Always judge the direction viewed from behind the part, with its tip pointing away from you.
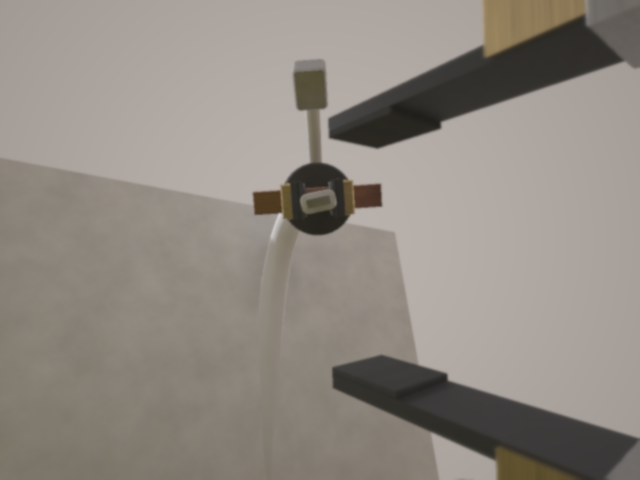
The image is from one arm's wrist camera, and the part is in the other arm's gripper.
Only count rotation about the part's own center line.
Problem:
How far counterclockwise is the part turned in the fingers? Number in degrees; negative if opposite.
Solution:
-9
